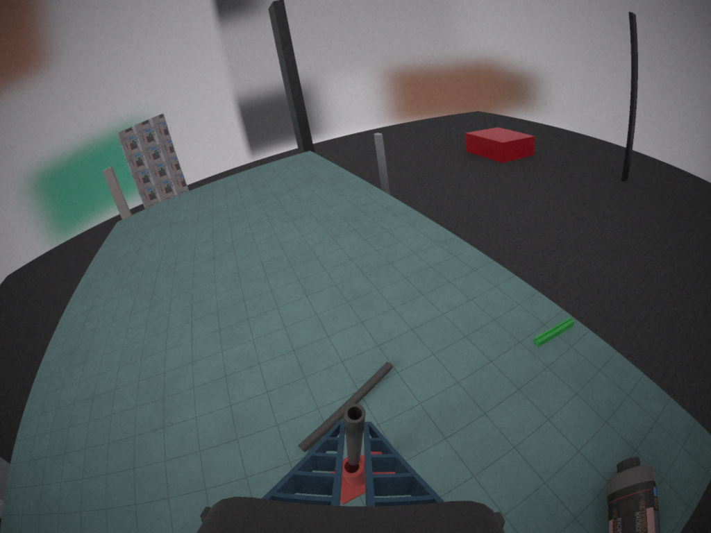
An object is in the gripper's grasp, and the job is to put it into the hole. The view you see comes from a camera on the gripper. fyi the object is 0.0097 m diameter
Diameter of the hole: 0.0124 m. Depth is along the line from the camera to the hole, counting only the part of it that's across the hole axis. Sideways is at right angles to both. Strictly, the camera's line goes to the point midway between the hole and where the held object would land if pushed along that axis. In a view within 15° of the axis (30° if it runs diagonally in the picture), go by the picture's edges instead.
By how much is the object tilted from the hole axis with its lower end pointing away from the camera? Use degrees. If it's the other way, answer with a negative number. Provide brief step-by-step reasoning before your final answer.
If it were straight, the object would be seen about 22° from end-on
It's seen about 9° from end-on
Its top leans 22 - 9 = 13° toward the camera, so its lower end points away from the camera
Final answer: 13

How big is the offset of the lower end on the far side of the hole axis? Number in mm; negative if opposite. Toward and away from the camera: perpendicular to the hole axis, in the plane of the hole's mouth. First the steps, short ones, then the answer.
Lower end at (353,459), hole at (351,466)
Gap along the axis ≈ 1.4 mm
Pushed straight in, it lands at (354,460)
Its miss has a component of 4.6 px away from the camera
Scale that way ≈ 1.09 px/mm
Offset = 4.6 / 1.09 = 4.2 mm
Final answer: 4.2

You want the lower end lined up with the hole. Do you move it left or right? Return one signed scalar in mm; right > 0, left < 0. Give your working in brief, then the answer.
Lower end at (353,459), hole at (351,466)
Gap along the axis ≈ 1.4 mm
Pushed straight in, it lands at (354,460)
Its miss has a component of 4.8 px right
Scale that way ≈ 1.22 px/mm
Offset = 4.8 / 1.22 = 3.9 mm
Final answer: -3.9

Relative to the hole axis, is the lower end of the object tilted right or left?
Left
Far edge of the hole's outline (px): (348,460)
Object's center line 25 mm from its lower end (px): (353,454)
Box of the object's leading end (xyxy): [347, 454, 359, 465]
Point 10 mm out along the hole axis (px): (349,462)
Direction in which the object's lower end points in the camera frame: [0.00, 0.70, 0.71]
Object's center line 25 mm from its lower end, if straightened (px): (348,448)
